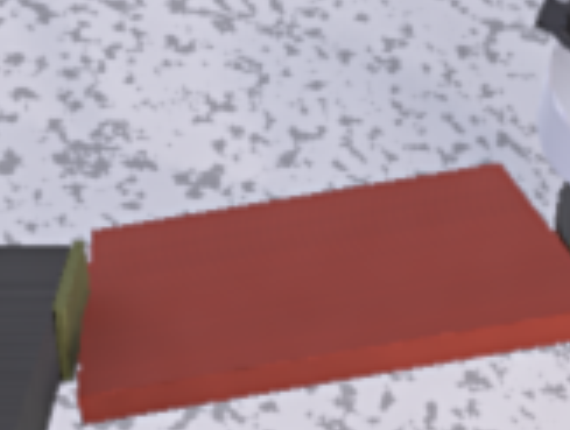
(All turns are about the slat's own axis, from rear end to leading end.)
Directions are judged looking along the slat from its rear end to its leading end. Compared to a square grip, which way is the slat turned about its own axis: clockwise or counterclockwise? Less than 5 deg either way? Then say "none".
Counterclockwise
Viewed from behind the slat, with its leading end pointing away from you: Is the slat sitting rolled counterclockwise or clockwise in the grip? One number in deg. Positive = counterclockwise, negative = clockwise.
8
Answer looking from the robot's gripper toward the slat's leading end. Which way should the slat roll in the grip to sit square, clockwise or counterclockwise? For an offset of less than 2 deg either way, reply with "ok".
Clockwise
